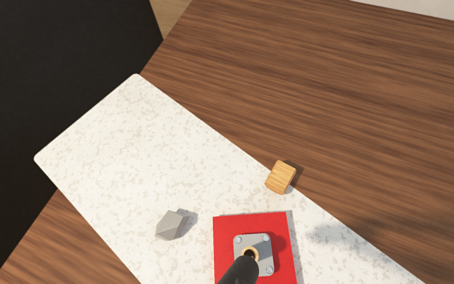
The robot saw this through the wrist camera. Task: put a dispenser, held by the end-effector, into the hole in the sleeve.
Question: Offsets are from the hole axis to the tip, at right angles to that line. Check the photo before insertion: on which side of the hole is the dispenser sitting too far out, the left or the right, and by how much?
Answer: The right, 1.7 mm
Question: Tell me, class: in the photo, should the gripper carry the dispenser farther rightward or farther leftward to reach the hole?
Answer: It should carry it farther leftward.
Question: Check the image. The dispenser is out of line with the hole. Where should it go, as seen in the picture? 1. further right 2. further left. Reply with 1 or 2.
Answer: 2
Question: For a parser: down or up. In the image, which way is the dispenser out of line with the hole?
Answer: down
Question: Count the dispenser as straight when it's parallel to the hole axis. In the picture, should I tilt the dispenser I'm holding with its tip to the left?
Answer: Yes
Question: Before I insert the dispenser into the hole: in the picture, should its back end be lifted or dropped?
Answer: Lifted
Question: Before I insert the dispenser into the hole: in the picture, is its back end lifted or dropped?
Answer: Dropped
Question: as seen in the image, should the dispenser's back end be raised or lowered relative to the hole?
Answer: it should be raised.
